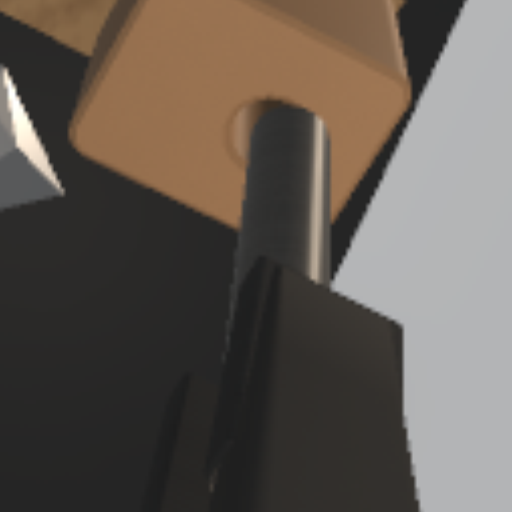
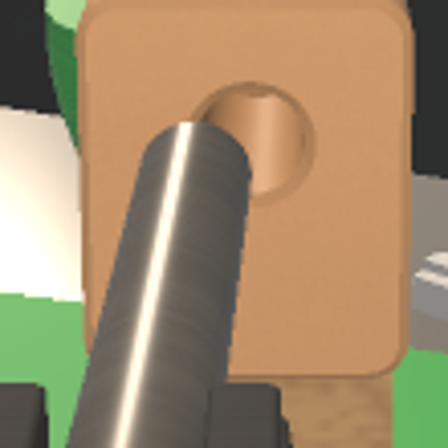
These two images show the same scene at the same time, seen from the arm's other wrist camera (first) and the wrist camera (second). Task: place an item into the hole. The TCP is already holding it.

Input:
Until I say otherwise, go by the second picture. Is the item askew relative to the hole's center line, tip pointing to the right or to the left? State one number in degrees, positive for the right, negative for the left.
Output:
1
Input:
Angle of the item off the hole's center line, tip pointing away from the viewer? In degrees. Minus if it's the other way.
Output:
-3
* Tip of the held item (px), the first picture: x=290, y=142
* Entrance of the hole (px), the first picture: x=269, y=136
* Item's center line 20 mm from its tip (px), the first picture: x=286, y=203
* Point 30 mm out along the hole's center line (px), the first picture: x=268, y=235
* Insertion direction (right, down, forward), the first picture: [-0.07, -0.36, 0.93]
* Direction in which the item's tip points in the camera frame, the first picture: [-0.04, -0.31, 0.95]
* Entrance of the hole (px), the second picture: x=250, y=145
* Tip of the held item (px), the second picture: x=195, y=174
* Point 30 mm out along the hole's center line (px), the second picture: x=242, y=251
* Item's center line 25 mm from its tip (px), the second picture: x=174, y=282
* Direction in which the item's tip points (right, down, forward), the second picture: [0.03, -0.29, 0.96]
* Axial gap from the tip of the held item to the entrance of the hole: 10.6 mm
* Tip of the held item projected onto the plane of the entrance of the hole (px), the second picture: x=200, y=140
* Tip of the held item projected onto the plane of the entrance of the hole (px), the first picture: x=289, y=111
